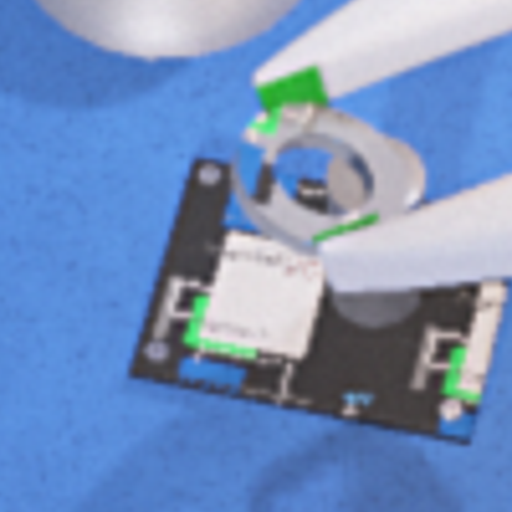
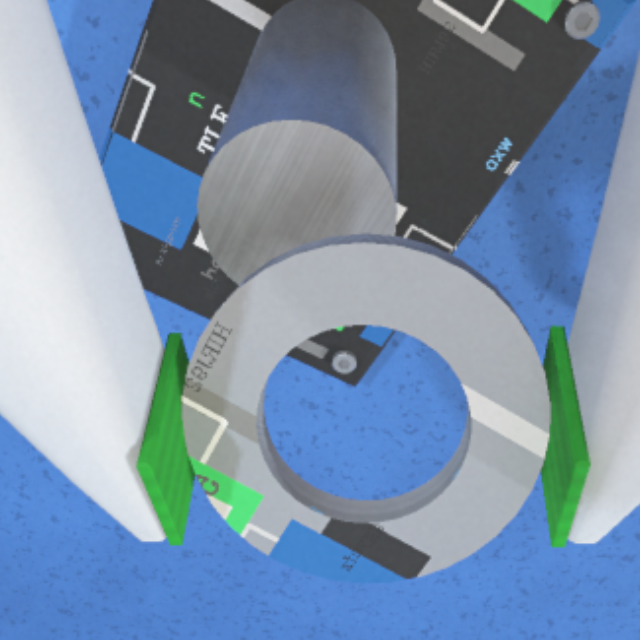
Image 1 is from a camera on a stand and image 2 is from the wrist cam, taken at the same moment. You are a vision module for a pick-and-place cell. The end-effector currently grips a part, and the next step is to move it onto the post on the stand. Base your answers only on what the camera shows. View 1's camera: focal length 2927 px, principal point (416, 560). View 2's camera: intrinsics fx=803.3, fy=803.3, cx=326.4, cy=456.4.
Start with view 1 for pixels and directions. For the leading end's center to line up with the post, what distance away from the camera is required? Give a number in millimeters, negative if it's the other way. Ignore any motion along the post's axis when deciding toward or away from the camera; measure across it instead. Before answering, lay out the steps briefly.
View 1: leading end at (316, 189), post at (375, 176)
View 2: leading end at (364, 410), post at (296, 220)
Let g be the gap along the axis, d the offset away from view 1's camera, and s the offset to the right in view 1
s ≈ -12.7 mm
In view 1 it looks -2.7 mm out along the axis: 0.55 g + 0.84 d + 0.02 s = -2.7
In view 2 it looks 11.1 mm across the axis (right is positive): -1.0 d + 0.05 s = 11.1
Solving: g = 13.5 mm, d = -11.7 mm
Answer: 11.7
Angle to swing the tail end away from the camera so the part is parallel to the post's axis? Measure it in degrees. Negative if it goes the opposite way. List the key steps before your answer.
Leading end at (316, 189)
10 mm back along its center line: (330, 160)
If it were straight, that would be at (315, 163)
The difference has a component of 4.1 px farther from the camera
At about 4.01 px/mm, that's 4.1 / 4.01 = 1.0 mm
Its tail end leans asin(1.0 / 10) = 6° that way, so its leading end points closer to the camera
Answer: -6
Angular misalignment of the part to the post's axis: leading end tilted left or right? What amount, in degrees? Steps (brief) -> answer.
Leading end at (316, 189)
10 mm back along its center line: (330, 160)
If it were straight, that would be at (315, 163)
The difference has a component of 14.2 px right
At about 4.76 px/mm, that's 14.2 / 4.76 = 3.0 mm
Its tail end leans asin(3.0 / 10) = 17° that way, so its leading end points left
Answer: 17 degrees left
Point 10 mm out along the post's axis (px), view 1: (375, 150)
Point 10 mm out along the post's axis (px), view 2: (287, 268)
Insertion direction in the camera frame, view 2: [0.06, -0.69, 0.72]
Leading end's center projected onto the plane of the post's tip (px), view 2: (367, 339)
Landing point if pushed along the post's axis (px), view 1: (317, 222)
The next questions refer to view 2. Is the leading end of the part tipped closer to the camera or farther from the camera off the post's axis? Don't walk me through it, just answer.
Farther
